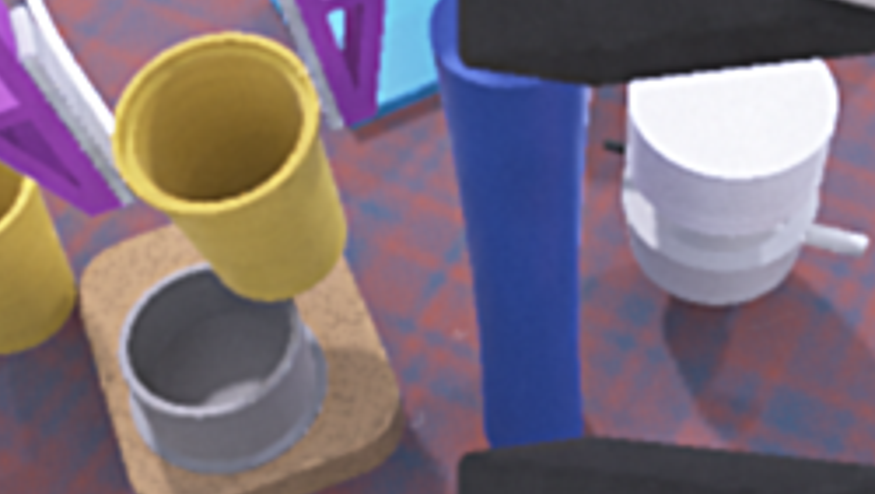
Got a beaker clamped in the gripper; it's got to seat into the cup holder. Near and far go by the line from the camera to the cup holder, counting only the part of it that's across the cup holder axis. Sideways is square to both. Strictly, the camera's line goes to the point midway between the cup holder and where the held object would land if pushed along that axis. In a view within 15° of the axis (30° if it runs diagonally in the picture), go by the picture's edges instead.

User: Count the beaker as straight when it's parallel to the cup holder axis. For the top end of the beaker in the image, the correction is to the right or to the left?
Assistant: right

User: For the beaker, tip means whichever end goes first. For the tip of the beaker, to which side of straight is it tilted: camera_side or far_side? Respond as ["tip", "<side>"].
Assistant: ["tip", "far_side"]

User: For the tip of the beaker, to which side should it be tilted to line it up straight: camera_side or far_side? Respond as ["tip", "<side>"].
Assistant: ["tip", "camera_side"]

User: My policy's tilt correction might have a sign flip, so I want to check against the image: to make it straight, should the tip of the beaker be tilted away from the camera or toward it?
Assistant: The tip should be tilted toward the camera.

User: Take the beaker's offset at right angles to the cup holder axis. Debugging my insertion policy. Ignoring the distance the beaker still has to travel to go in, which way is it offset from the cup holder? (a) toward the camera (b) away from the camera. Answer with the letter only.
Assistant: b

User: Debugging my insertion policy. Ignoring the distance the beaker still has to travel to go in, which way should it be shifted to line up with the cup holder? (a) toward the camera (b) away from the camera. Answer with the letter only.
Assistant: a

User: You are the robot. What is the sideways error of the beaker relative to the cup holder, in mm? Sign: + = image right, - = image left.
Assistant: +15.8 mm

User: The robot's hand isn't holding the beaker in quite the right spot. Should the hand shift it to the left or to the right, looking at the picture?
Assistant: It should shift it to the left.

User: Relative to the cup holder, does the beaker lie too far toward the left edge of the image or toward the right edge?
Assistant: It lies too far toward the right edge.
